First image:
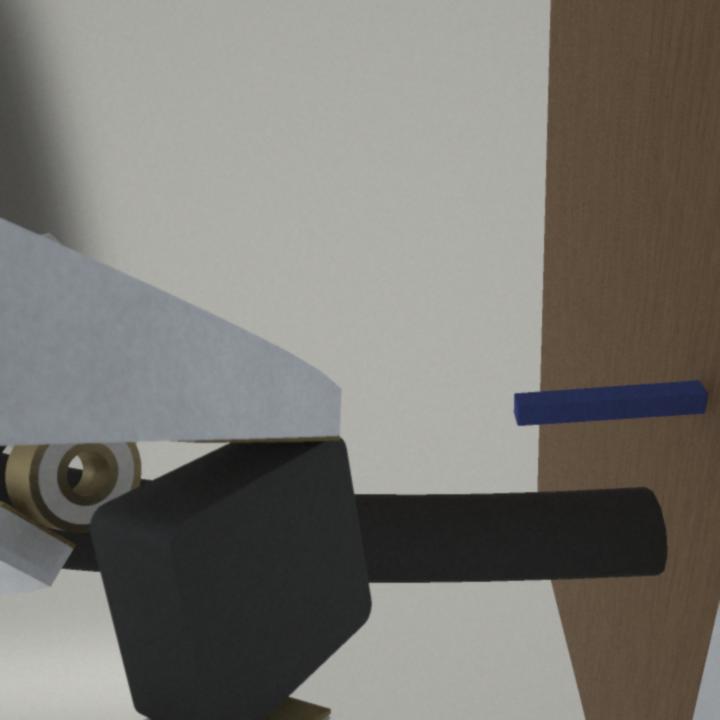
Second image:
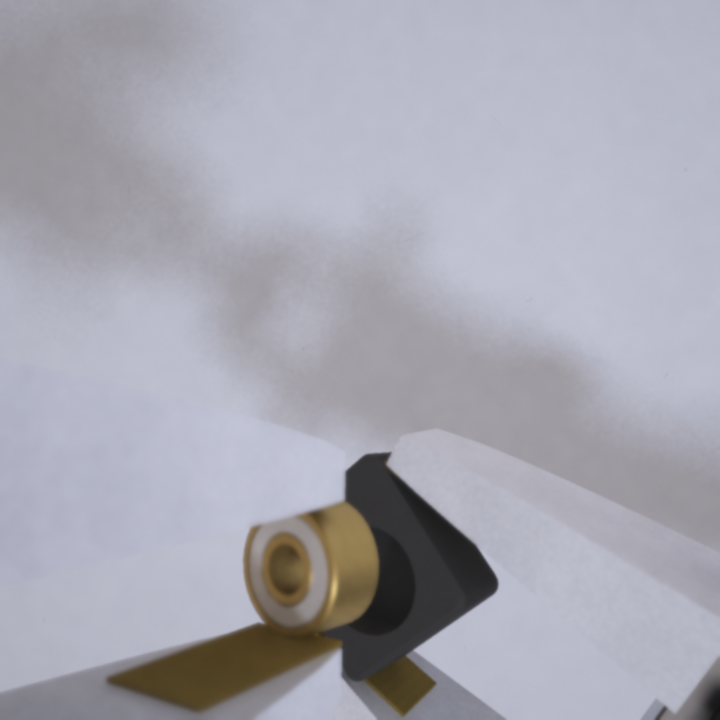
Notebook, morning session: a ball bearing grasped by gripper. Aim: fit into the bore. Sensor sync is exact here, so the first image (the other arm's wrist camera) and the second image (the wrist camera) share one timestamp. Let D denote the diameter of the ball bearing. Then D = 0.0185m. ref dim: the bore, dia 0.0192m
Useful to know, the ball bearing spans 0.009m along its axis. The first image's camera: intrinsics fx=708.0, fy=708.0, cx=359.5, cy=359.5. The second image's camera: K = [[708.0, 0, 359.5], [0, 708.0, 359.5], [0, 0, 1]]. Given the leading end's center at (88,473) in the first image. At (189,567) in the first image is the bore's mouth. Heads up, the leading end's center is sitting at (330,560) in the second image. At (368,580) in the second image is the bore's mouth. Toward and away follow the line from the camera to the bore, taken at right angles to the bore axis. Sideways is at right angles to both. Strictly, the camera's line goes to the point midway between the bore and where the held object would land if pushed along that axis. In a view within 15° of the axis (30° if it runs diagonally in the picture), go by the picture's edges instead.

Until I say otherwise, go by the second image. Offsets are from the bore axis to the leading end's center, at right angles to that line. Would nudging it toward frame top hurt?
Yes

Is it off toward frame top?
Yes

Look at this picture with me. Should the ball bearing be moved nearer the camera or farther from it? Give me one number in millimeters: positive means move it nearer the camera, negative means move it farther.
-10 mm

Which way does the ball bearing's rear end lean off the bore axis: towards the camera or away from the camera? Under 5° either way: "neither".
Away

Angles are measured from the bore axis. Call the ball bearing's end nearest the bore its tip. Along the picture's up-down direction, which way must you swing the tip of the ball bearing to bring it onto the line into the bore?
Upward

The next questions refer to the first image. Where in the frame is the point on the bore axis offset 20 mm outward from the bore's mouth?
(105,544)

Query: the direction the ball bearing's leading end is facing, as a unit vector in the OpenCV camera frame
[0.73, -0.07, -0.68]

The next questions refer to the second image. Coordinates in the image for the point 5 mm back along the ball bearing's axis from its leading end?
(306,564)

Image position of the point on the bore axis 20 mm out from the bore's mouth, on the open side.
(301,603)

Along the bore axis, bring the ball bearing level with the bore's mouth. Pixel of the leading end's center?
(404,539)

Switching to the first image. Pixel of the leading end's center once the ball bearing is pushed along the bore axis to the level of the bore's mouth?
(184,490)
